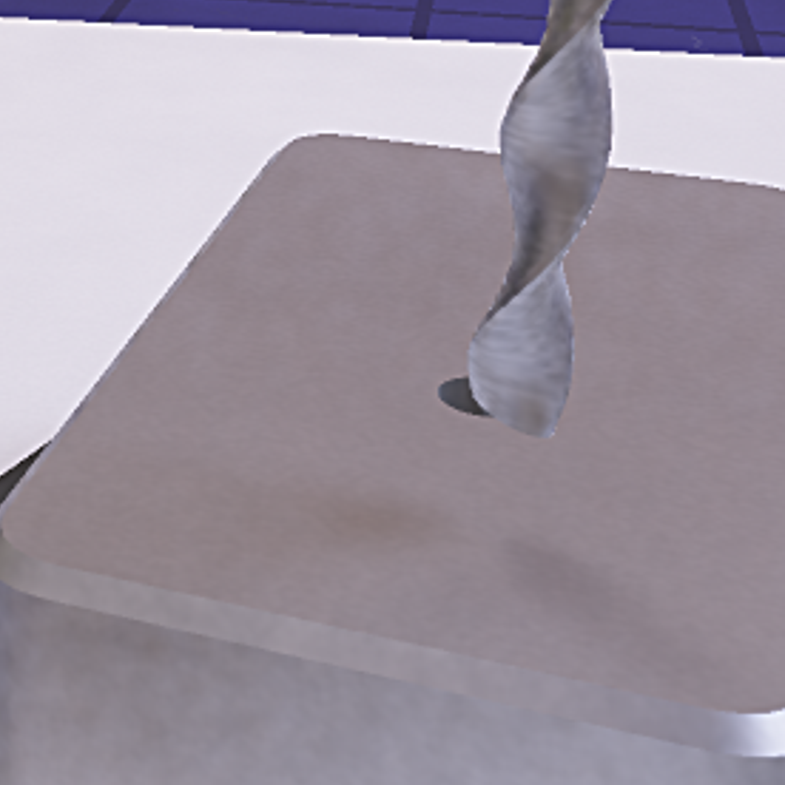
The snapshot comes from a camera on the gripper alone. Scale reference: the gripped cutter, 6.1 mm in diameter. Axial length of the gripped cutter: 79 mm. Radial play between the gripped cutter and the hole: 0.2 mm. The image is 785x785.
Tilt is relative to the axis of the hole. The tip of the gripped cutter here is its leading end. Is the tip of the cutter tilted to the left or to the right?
The tip is tilted to the left.
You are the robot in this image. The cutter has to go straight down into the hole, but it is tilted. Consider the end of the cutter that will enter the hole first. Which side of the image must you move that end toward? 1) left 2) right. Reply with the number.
2
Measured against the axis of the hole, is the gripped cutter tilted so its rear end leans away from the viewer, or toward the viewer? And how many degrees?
8° toward
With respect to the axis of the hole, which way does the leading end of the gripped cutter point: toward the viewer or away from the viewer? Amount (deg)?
8° away
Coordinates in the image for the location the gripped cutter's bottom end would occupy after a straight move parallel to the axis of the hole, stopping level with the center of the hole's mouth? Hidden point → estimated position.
[502, 529]
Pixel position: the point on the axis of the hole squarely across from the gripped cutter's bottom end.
[493, 292]
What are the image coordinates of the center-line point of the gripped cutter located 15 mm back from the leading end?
[545, 196]
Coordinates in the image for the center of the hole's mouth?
[485, 396]
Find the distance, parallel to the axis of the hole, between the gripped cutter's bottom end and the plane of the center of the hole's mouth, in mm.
8 mm
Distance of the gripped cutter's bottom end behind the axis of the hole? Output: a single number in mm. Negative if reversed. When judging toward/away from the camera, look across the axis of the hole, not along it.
-19
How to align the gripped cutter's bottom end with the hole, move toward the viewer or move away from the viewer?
away
